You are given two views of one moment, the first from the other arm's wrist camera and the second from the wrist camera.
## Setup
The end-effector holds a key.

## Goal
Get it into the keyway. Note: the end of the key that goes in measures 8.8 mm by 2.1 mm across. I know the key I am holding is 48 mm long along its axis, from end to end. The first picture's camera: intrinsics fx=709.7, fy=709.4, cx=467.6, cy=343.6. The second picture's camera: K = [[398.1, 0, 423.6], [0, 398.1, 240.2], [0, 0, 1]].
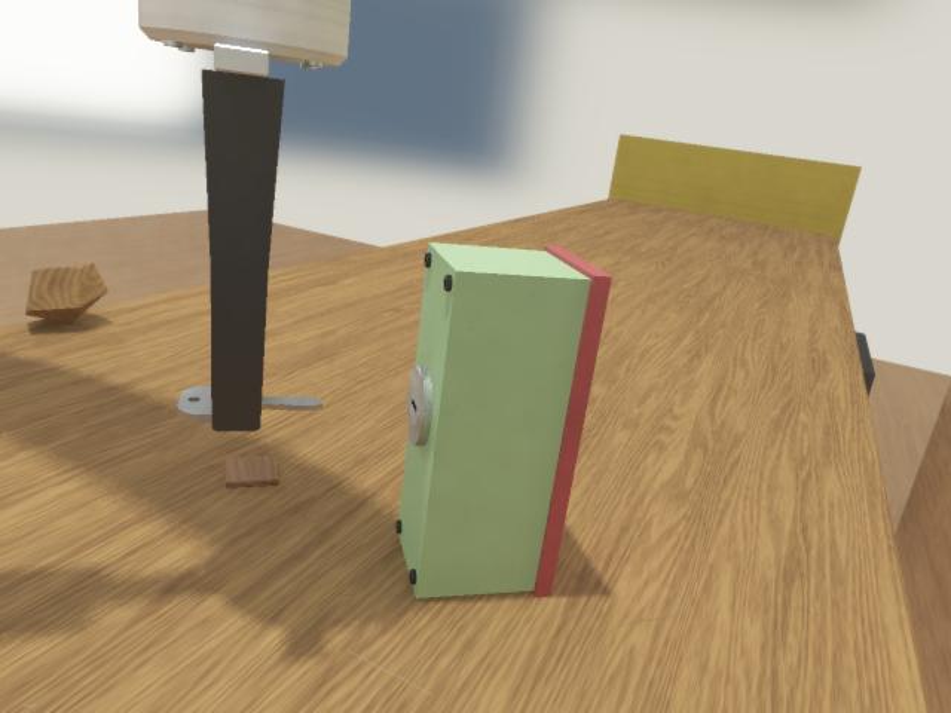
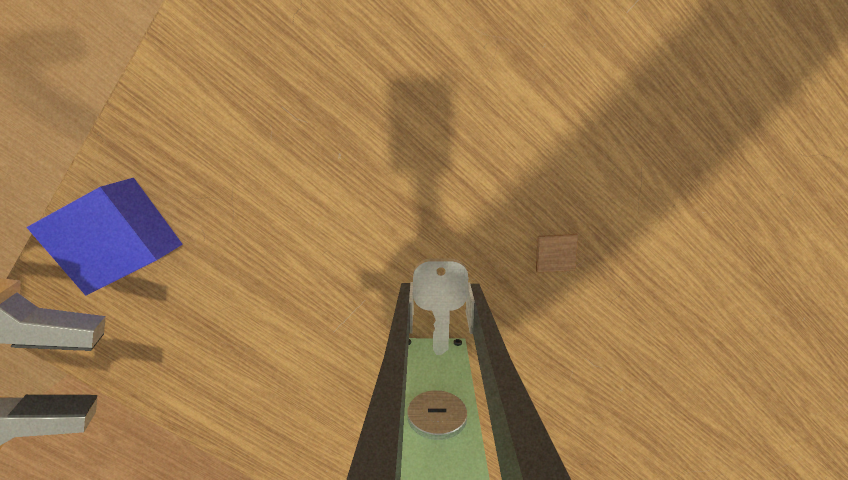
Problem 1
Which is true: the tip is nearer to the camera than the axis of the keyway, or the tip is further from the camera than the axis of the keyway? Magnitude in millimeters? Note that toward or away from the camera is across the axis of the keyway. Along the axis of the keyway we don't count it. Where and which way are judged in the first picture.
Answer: further, 0.1 mm
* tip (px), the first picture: (322, 404)
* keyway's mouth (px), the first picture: (414, 405)
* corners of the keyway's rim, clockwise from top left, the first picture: (412, 397), (417, 407), (416, 413), (411, 403)
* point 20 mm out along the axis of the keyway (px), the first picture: (360, 404)
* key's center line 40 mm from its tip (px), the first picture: (203, 403)
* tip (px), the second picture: (438, 353)
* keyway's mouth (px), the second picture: (437, 410)
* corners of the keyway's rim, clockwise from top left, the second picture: (428, 408), (446, 408), (446, 412), (428, 412)
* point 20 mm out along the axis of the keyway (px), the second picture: (438, 377)
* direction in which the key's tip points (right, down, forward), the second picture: [-0.01, 0.94, 0.34]
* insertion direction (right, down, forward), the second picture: [-0.01, 0.94, 0.34]
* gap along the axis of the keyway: 33.7 mm
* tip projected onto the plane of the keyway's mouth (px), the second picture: (437, 410)
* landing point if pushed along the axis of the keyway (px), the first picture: (414, 405)
